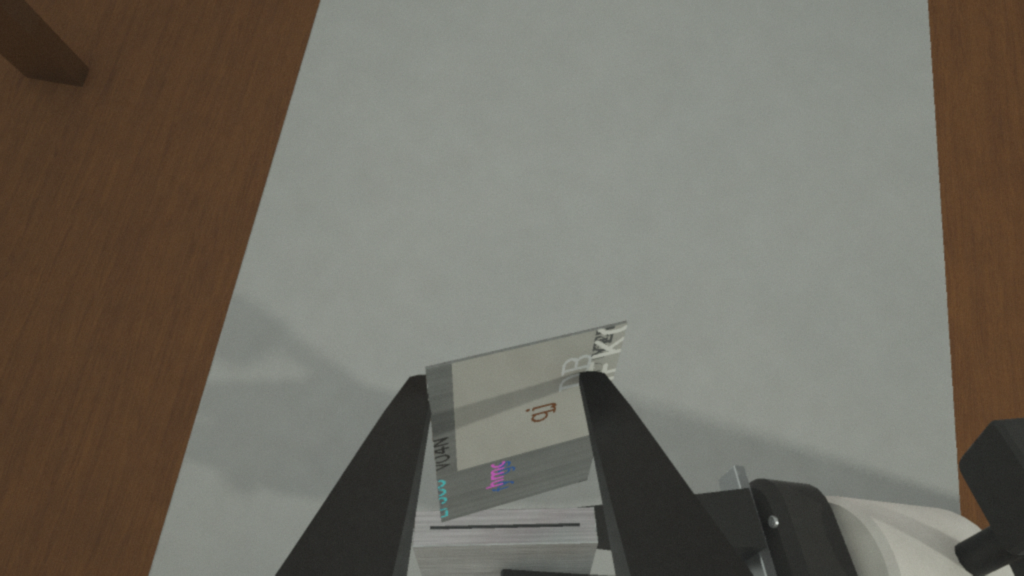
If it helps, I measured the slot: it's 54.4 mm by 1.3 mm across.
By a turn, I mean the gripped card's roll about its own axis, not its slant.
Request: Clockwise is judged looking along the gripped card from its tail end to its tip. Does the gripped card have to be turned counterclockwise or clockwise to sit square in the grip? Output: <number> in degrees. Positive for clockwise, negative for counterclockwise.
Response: +17
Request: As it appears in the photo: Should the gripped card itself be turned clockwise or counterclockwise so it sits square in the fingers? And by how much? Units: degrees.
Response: clockwise, 17°
